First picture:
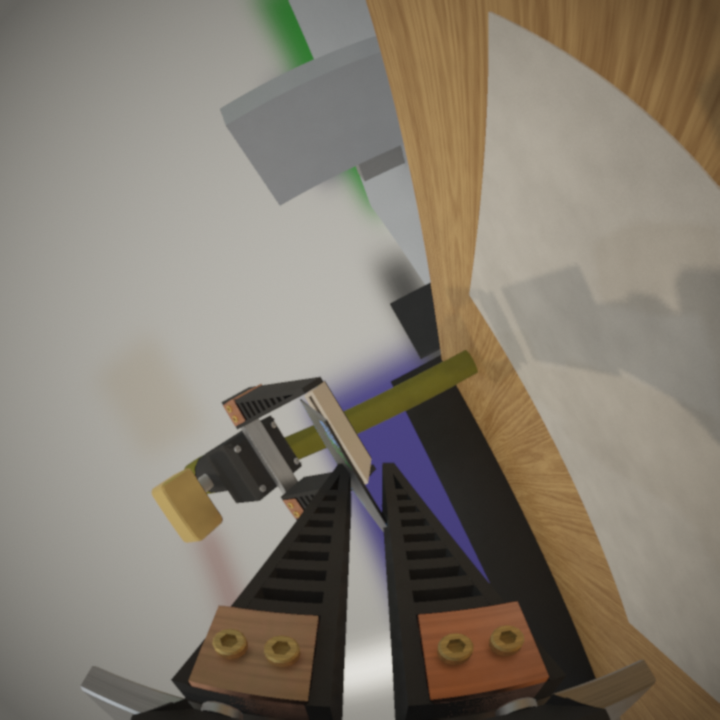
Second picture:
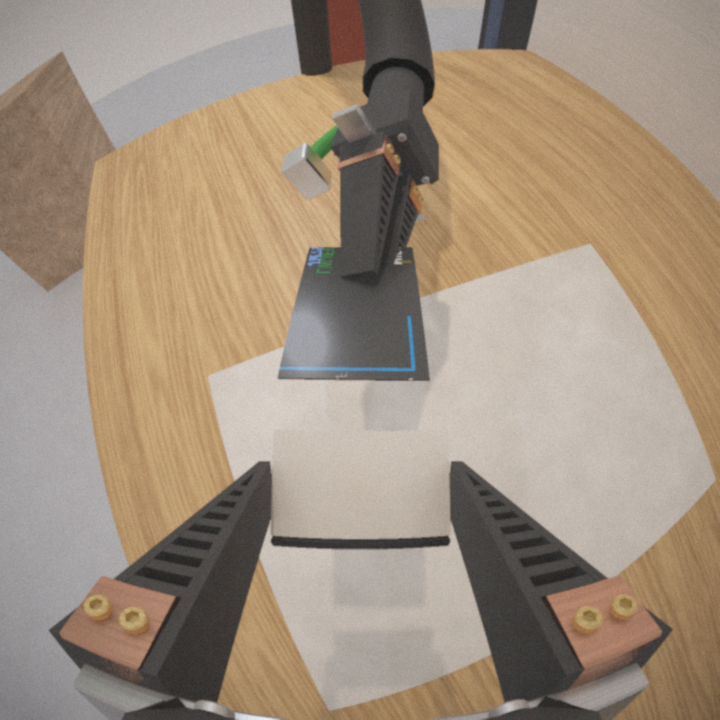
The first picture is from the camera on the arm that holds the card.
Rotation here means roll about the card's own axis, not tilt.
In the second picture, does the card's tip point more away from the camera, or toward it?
Toward

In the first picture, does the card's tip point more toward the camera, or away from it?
Away

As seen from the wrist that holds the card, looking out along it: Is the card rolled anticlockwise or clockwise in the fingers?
Anticlockwise

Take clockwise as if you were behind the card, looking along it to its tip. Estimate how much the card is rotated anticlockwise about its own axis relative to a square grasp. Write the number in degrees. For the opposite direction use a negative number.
28

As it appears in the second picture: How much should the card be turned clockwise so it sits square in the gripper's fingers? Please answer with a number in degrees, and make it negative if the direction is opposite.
-28

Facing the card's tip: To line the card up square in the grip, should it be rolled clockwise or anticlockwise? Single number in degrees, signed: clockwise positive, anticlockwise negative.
-28
